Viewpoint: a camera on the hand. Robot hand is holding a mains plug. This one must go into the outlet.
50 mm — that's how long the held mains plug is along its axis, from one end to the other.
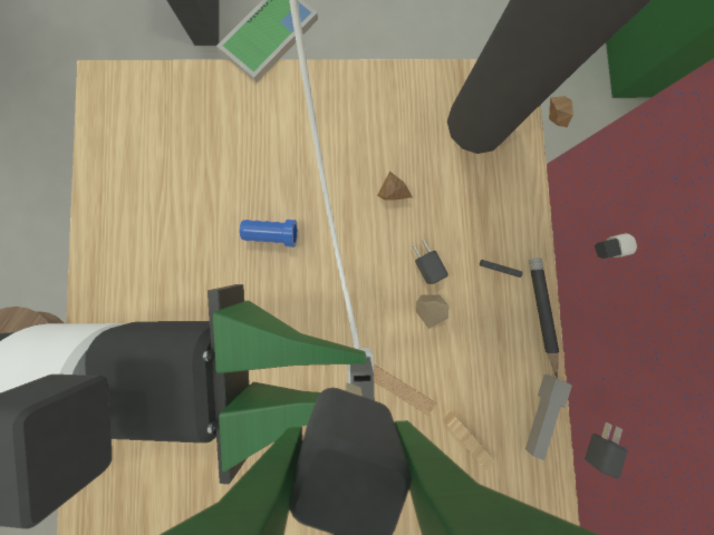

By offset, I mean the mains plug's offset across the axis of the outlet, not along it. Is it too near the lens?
Yes
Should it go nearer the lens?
No
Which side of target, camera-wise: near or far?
Near.
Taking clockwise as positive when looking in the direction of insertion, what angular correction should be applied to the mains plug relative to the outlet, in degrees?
-22°
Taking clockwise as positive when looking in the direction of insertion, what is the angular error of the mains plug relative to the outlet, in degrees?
22°
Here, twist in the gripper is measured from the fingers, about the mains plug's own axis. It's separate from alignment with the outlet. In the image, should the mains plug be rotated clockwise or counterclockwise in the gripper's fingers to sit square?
counterclockwise
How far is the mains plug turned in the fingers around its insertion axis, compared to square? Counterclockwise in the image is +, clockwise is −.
-22°
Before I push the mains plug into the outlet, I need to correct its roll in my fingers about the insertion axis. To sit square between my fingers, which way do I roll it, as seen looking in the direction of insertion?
Counterclockwise
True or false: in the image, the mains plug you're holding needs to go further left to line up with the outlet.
False
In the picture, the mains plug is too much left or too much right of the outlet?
Too much left
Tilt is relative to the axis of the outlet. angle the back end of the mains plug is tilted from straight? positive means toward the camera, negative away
+3°
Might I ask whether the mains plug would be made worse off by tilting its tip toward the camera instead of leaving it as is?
No
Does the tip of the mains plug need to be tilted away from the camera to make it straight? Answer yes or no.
no
